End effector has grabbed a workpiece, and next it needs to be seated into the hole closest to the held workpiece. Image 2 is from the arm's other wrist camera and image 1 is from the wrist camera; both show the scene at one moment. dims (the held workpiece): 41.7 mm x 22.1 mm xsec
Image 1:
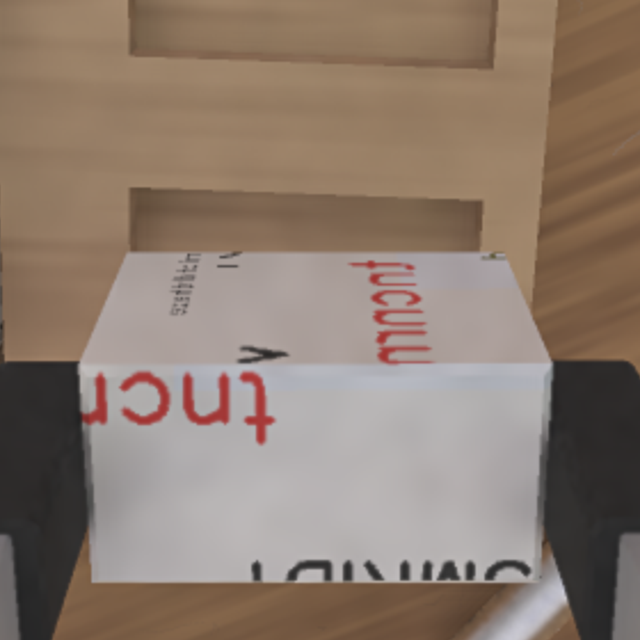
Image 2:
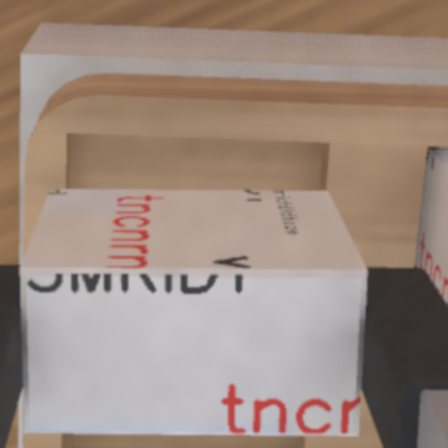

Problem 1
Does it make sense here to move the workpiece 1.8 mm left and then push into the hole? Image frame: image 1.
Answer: Not yet. Turn the workpiece 2.1° clockwise, as seen from its tail end. Then make that move, and push it straight in.
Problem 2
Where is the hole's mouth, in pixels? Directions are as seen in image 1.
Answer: [303, 288]
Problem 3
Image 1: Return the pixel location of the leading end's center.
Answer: [315, 342]
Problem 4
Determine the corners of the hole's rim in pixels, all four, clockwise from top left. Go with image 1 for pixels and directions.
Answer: [129, 187], [483, 200], [470, 385], [130, 372]
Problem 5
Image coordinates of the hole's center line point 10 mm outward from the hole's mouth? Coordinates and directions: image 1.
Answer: [301, 314]
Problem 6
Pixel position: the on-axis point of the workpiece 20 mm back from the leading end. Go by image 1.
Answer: [315, 419]
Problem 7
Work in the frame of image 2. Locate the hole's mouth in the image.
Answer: [195, 207]
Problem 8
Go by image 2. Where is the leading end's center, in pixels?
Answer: [188, 257]
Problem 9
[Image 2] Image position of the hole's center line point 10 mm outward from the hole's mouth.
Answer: [197, 229]
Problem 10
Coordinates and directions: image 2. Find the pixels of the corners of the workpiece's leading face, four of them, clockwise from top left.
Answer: [56, 192], [321, 194], [316, 320], [58, 318]
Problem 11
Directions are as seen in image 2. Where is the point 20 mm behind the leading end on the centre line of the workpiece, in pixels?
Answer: [190, 312]
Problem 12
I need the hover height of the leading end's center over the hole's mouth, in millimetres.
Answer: 20.4
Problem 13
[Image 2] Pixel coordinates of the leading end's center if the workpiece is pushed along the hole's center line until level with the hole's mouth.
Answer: [184, 210]
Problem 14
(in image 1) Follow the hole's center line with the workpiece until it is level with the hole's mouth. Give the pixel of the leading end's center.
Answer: [317, 284]
